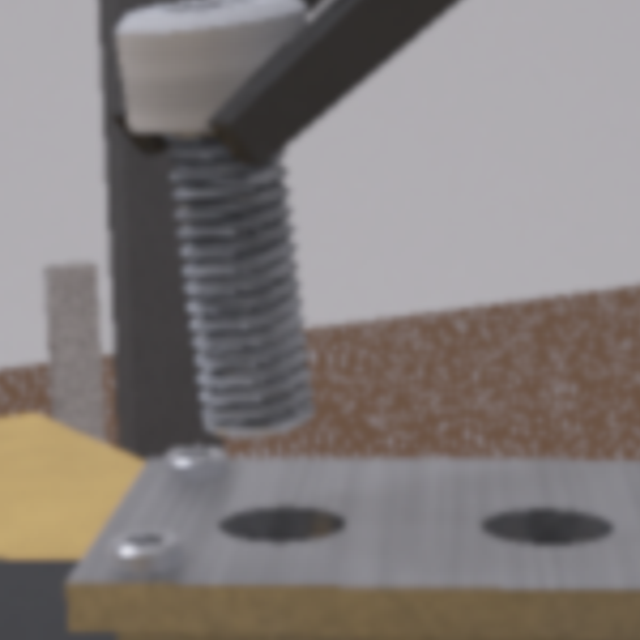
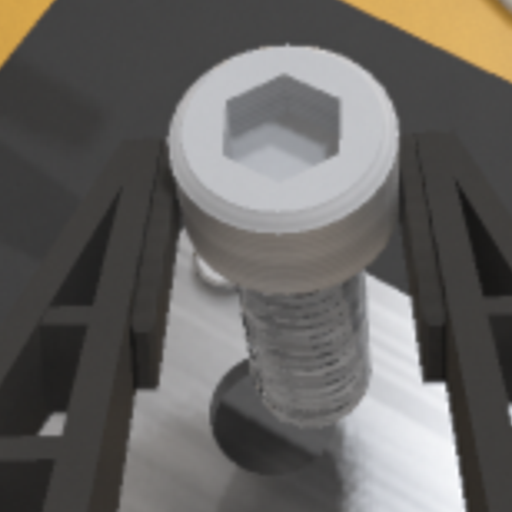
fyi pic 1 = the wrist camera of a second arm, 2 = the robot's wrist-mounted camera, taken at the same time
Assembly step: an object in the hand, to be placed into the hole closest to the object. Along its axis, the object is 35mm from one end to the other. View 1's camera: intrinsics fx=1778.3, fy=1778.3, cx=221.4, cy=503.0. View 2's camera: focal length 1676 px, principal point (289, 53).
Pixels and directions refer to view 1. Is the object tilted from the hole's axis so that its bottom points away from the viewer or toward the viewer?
away
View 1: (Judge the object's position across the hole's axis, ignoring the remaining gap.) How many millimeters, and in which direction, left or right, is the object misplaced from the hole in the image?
2 mm, left
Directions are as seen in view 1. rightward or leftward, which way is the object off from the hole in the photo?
leftward
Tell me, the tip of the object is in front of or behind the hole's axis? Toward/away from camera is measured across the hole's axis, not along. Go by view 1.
behind
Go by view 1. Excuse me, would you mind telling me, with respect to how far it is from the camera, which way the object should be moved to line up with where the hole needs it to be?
Nearer the camera
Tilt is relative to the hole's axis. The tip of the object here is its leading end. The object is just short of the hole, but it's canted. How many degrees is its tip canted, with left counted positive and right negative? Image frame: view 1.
-5°
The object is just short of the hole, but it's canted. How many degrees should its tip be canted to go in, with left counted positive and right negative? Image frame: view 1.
+5°
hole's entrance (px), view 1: (282, 524)
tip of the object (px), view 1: (260, 420)
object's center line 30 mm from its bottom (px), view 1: (217, 72)
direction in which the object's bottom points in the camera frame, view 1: [0.12, 0.93, 0.34]
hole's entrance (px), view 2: (272, 412)
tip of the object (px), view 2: (312, 375)
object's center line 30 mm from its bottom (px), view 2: (287, 171)
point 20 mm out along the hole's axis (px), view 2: (260, 324)
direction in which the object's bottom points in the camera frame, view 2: [0.07, 0.62, 0.78]
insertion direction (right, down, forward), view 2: [0.04, 0.52, 0.85]
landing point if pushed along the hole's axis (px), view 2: (315, 410)
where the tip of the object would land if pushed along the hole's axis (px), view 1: (262, 514)
